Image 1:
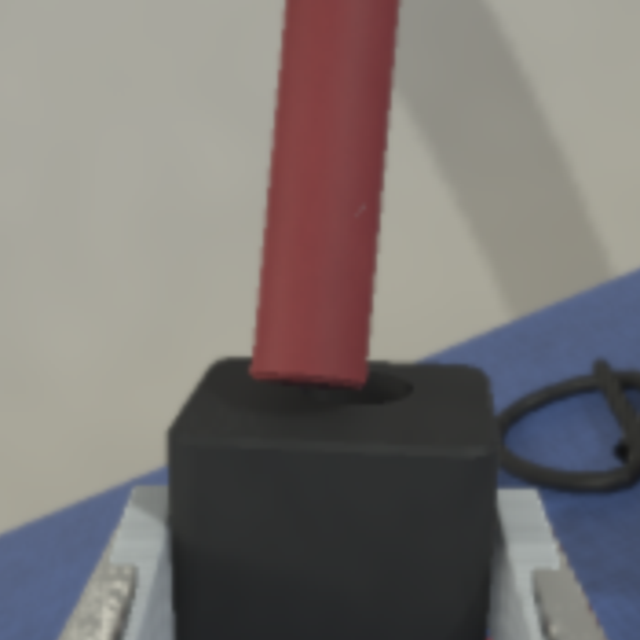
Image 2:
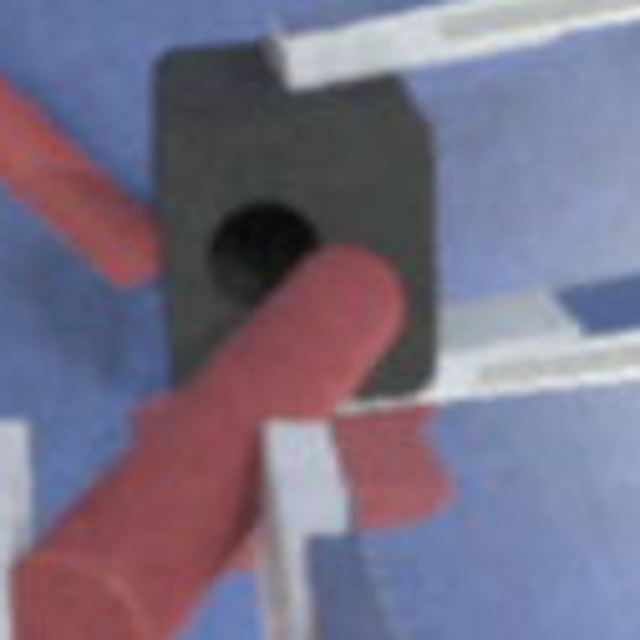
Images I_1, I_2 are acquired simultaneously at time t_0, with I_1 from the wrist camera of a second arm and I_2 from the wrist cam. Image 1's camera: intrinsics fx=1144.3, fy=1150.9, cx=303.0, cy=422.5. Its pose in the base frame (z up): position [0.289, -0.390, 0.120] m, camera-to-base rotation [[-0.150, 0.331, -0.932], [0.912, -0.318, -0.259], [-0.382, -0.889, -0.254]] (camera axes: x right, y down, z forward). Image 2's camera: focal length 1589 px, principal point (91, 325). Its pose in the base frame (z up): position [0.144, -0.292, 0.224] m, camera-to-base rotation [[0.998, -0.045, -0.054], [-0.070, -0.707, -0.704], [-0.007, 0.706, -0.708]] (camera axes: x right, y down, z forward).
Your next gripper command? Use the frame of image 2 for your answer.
Tilt the gripped piece's back end 21 degrees right and 7 degrees farther from the camera, pivoting on its tip. Shift the gripped piece 8 mm left and 7 mm closer to the camera. Then slide it straight in.
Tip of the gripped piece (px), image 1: (307, 384)
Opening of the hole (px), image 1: (356, 387)
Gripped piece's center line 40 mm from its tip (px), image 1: (338, 44)
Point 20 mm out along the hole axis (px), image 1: (360, 225)
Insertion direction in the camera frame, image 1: [0.00, 0.94, 0.34]
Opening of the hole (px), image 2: (264, 256)
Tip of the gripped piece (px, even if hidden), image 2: (347, 300)
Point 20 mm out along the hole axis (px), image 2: (277, 319)
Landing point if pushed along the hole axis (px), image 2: (344, 291)
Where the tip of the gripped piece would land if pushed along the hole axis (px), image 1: (307, 409)

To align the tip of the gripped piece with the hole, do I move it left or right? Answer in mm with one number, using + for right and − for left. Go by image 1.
+6
